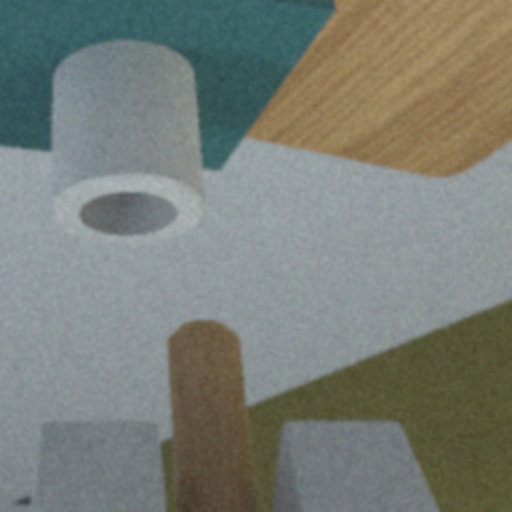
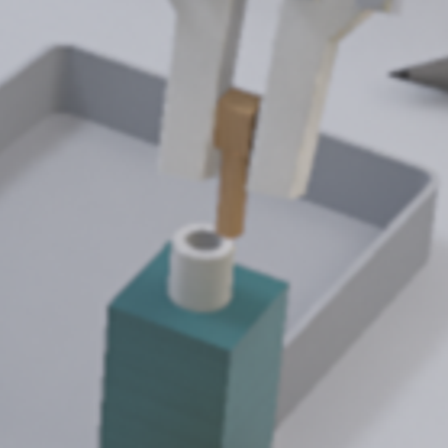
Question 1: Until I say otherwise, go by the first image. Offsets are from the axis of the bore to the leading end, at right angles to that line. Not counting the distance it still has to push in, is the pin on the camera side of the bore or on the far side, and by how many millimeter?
On the far side, 8 mm.
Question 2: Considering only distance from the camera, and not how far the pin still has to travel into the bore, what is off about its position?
It is too far from the camera
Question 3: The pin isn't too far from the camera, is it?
Yes, it is.
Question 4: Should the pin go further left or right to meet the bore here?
left
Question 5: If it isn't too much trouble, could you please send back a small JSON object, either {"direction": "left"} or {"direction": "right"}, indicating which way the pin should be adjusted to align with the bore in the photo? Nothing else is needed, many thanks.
{"direction": "left"}
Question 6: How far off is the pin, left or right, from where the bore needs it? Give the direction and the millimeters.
6 mm right
